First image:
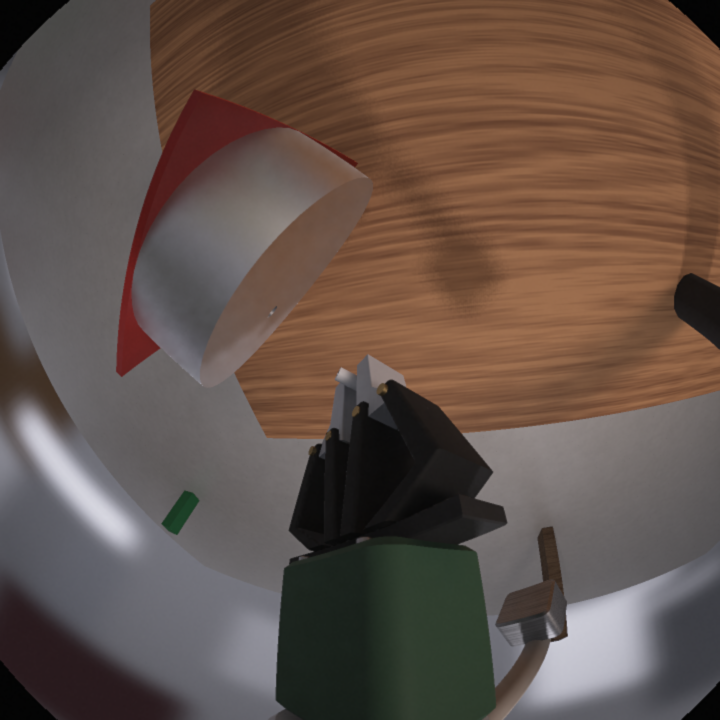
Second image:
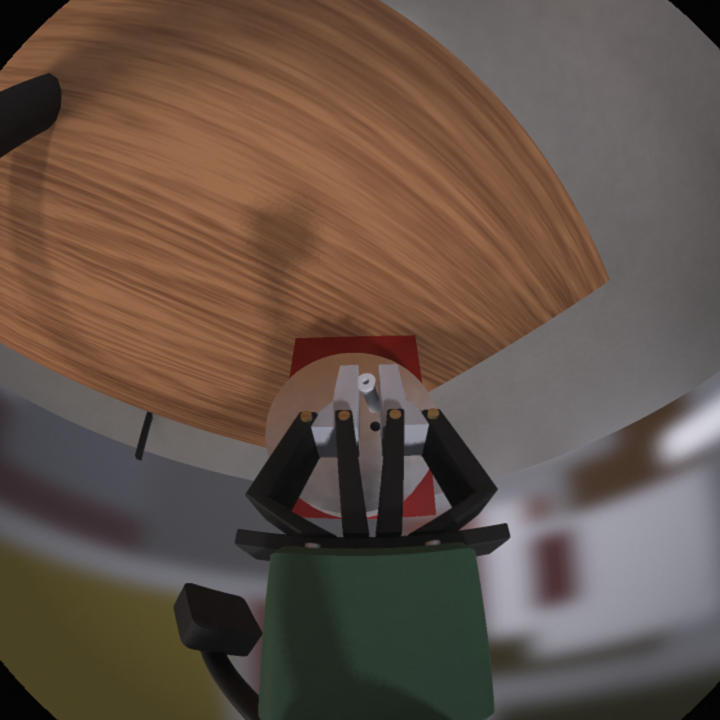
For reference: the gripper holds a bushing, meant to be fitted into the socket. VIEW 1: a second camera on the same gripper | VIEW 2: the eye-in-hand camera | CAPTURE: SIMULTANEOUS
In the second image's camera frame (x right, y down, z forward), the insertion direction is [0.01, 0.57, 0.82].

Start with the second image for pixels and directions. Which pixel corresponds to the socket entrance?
(375, 426)
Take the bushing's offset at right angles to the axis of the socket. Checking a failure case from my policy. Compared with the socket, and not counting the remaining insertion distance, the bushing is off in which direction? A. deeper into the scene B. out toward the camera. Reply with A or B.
B
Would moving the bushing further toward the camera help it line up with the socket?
No
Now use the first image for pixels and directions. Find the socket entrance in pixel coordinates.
(272, 311)
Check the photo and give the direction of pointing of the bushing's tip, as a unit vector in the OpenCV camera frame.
[-0.88, -0.46, -0.15]
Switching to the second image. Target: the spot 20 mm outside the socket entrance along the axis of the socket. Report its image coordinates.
(375, 413)
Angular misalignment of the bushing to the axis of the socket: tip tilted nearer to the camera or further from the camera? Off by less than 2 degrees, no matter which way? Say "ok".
Nearer
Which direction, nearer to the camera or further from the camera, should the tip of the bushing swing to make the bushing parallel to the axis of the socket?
Further
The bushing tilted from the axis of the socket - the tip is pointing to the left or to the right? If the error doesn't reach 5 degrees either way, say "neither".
Right
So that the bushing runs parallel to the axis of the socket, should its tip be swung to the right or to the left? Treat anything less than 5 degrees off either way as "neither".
Left
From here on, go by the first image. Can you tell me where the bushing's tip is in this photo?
(337, 373)
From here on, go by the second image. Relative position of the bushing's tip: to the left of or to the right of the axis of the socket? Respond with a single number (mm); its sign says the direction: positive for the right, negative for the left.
-0.4
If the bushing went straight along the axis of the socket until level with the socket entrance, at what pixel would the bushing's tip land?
(374, 436)
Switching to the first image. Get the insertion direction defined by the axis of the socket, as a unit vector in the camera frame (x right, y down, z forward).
[-0.77, -0.62, -0.18]
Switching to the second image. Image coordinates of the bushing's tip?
(375, 407)
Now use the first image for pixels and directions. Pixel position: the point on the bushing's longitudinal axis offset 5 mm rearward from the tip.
(347, 378)
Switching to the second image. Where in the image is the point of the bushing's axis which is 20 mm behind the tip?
(367, 386)
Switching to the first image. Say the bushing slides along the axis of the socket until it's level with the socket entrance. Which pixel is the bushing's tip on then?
(265, 316)
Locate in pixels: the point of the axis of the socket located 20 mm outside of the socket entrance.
(303, 336)
